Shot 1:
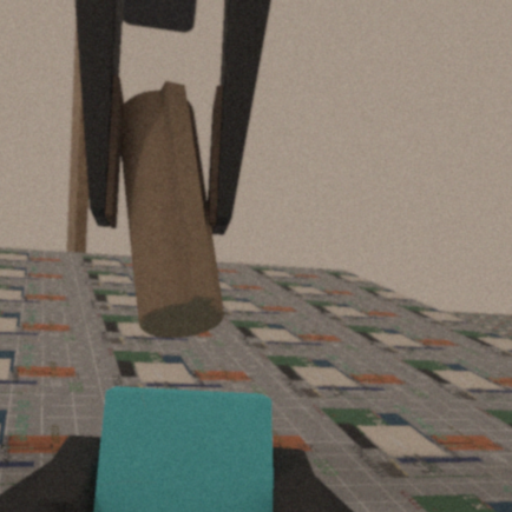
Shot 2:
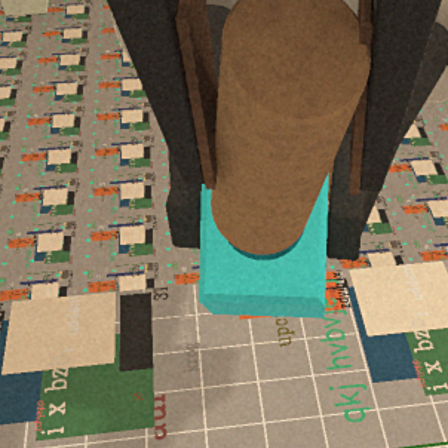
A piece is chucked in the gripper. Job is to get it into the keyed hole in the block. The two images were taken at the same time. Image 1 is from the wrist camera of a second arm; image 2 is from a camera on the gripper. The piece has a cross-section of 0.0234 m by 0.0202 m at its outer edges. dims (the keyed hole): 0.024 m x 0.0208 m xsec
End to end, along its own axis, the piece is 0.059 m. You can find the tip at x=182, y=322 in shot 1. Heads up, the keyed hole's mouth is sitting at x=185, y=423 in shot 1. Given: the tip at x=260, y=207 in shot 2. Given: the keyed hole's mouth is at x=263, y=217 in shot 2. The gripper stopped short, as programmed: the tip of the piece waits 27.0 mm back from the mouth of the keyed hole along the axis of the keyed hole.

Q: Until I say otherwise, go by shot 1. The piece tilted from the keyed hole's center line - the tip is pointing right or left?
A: Right
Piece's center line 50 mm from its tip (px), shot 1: x=159, y=145
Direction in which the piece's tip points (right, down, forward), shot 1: [0.14, 0.94, -0.33]

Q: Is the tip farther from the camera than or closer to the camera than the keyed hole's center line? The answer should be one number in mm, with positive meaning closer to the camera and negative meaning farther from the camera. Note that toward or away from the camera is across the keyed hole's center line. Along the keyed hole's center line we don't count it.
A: -5

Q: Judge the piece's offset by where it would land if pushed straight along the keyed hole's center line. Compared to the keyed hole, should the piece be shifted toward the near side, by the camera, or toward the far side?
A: Toward the near side, 5 mm.
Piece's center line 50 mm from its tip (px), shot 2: x=289, y=85

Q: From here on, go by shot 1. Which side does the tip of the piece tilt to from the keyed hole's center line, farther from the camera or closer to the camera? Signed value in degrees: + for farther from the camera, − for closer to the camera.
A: 6

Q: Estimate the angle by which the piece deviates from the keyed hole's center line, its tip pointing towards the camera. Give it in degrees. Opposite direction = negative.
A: -6
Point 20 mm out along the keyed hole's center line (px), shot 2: x=256, y=194
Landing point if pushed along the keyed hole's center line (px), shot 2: x=268, y=237
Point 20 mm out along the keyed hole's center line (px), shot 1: x=188, y=340
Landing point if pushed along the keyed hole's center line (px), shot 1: x=177, y=431

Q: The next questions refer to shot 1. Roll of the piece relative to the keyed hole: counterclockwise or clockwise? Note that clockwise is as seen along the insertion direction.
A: Counterclockwise

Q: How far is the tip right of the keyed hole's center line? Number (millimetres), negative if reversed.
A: -2
